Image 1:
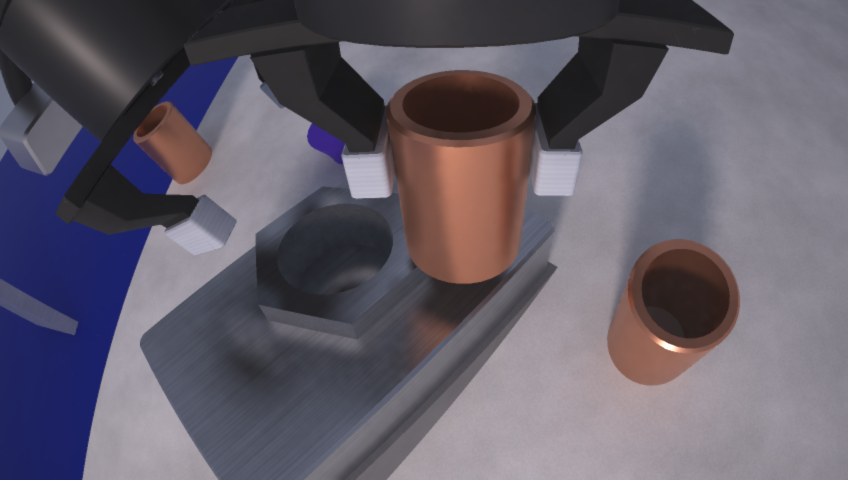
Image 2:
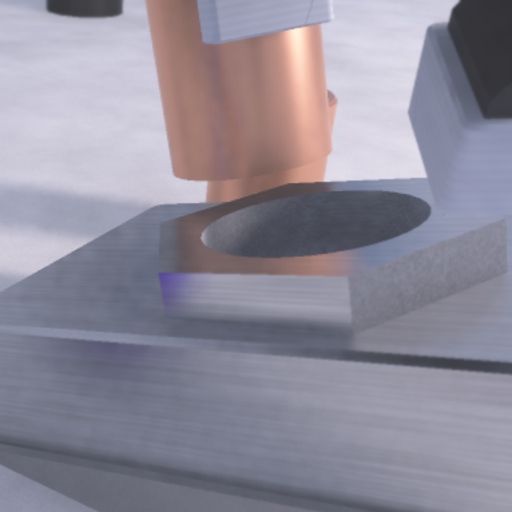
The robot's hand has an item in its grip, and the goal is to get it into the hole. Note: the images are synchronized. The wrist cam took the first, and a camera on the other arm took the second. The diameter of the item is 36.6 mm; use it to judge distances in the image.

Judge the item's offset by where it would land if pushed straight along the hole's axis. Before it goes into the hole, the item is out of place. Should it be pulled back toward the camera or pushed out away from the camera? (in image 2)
Pulled back
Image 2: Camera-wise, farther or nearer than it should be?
Farther
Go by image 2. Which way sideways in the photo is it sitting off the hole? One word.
left
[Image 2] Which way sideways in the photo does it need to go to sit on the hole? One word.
right
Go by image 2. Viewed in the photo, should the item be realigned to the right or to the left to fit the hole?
Right
